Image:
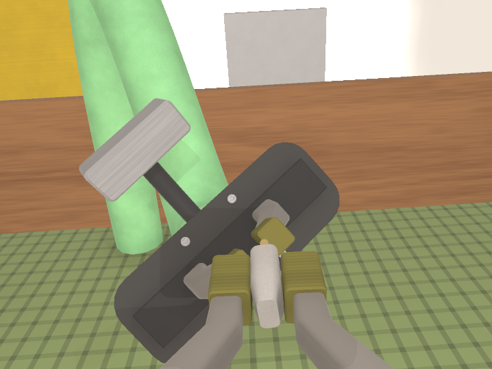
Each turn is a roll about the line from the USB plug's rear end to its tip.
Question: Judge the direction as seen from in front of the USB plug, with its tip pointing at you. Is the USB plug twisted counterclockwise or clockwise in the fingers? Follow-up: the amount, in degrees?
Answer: clockwise, 5.3°

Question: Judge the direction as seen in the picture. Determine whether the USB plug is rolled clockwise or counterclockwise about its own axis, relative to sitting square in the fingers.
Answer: counterclockwise
